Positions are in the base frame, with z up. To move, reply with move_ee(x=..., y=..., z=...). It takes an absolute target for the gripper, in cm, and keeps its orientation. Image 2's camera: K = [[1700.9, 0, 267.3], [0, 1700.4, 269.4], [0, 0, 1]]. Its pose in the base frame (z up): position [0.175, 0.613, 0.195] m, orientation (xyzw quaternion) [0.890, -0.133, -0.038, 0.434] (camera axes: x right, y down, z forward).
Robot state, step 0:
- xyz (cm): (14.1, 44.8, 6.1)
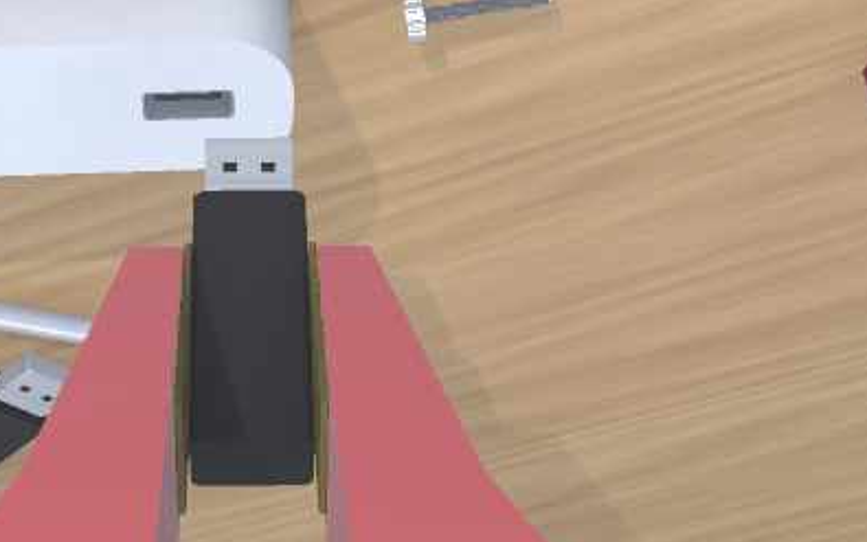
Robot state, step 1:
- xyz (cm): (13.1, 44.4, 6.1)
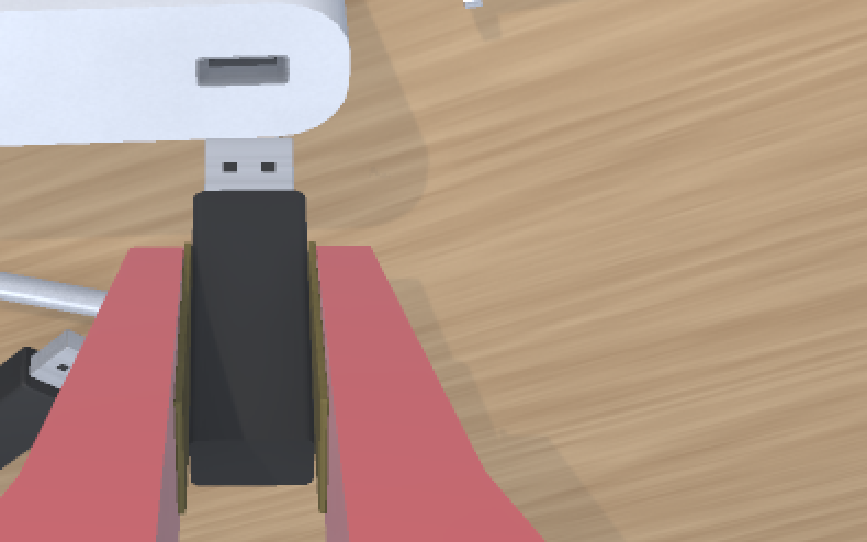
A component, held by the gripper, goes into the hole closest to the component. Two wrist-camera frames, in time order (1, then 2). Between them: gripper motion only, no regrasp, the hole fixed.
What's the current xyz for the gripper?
(13.1, 44.4, 6.1)
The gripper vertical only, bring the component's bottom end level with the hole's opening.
move_ee(x=13.1, y=44.4, z=4.8)
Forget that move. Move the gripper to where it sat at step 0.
move_ee(x=14.1, y=44.8, z=6.1)
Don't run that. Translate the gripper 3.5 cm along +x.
move_ee(x=16.6, y=44.4, z=6.1)
